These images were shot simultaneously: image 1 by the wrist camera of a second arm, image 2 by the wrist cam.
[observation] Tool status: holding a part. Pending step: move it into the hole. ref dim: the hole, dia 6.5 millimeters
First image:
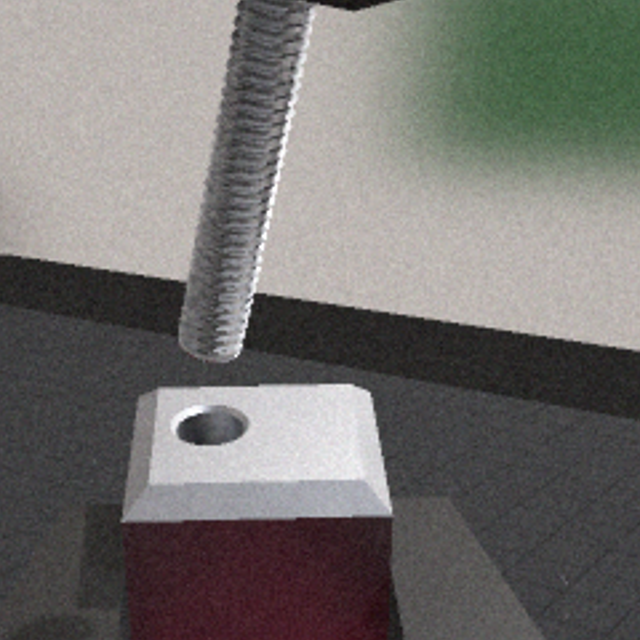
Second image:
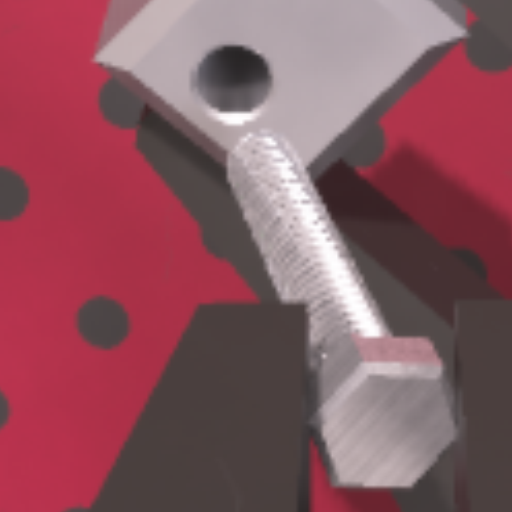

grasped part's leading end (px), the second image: [260, 163]
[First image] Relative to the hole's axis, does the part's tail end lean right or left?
right
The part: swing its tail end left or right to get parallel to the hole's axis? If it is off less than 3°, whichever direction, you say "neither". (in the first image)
left
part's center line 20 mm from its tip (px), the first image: [248, 149]
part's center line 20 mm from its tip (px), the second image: [319, 284]
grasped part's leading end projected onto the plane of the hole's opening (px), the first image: [213, 443]
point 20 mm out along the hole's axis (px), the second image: [217, 197]
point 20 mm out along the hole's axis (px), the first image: [202, 230]
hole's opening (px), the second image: [233, 82]
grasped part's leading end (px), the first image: [209, 344]
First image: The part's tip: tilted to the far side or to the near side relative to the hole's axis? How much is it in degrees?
11° to the far side
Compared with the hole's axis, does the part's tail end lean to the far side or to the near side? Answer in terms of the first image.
near side
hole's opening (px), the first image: [210, 424]
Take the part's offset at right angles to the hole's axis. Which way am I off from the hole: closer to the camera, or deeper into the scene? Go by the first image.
Closer to the camera.
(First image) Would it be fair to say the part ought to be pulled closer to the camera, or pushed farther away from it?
pushed
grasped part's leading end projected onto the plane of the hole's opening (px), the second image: [266, 105]
